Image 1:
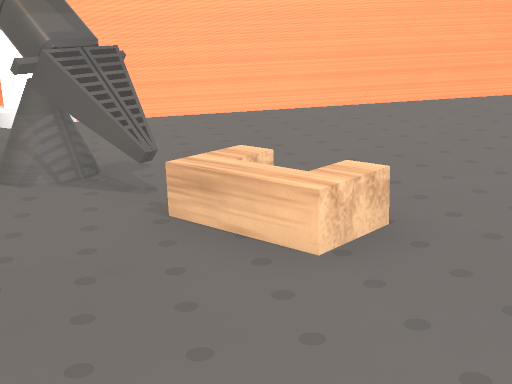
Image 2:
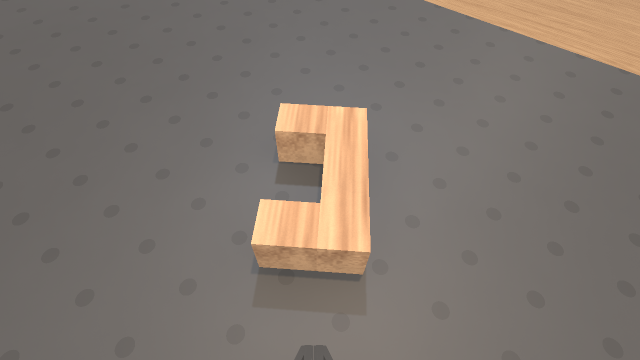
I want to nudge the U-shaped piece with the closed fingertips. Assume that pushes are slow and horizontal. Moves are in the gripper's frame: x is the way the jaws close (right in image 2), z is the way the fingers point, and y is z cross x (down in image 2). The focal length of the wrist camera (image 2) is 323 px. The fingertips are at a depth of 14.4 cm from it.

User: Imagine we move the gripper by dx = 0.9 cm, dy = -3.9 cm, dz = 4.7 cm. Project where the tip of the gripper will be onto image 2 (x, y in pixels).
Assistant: (330, 231)

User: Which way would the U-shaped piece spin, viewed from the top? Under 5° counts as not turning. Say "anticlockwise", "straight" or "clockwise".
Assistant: straight

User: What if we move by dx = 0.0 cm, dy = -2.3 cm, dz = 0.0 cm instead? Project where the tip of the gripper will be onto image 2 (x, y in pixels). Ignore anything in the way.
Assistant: (314, 309)

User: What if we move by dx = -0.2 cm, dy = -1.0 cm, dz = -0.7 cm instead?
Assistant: (308, 348)
